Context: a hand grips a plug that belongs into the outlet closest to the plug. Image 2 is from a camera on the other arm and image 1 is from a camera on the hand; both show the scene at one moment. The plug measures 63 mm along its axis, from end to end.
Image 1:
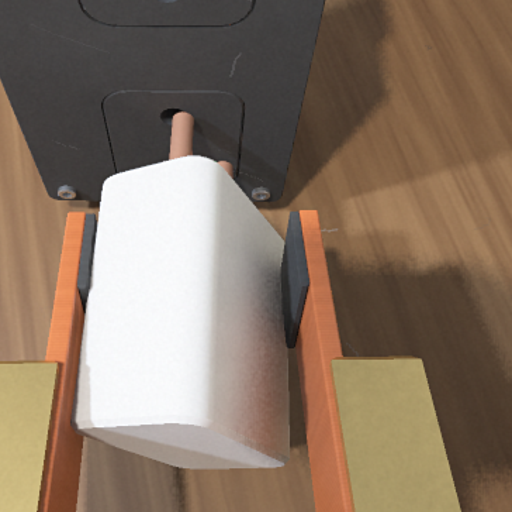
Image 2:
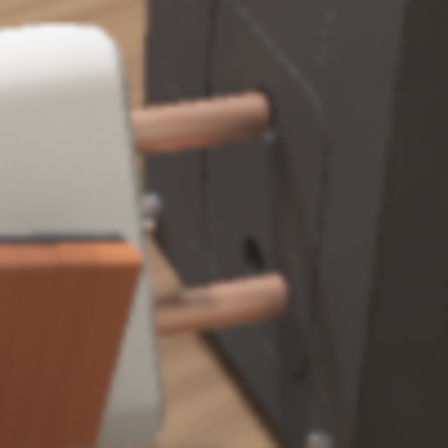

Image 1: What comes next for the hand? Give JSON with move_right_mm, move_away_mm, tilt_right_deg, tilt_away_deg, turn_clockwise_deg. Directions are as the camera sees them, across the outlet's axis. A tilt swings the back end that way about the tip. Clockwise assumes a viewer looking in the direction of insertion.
{"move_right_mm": -6.3, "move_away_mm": 2.4, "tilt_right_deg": 2, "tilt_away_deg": 1, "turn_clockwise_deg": 27}

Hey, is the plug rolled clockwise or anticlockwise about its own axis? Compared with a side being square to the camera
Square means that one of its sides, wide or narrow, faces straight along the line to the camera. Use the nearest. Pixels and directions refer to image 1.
Anticlockwise

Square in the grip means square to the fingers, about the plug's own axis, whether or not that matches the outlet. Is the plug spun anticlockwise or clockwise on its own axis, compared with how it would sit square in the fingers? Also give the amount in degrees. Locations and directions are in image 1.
27.2° anticlockwise
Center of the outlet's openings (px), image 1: (175, 143)
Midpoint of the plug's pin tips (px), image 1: (204, 142)
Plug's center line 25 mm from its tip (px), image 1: (198, 246)
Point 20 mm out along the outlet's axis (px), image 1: (172, 224)
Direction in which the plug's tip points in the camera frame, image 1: [0.05, -0.87, 0.49]
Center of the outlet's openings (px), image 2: (259, 189)
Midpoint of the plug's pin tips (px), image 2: (274, 206)
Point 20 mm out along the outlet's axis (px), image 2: (82, 224)
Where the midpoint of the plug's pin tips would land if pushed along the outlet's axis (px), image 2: (285, 204)
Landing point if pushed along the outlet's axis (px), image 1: (204, 137)

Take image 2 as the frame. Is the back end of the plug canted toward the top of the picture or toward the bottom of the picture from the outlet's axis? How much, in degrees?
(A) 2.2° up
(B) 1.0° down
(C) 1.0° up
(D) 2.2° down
A

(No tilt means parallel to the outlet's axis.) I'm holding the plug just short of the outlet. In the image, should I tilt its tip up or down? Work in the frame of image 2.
Up
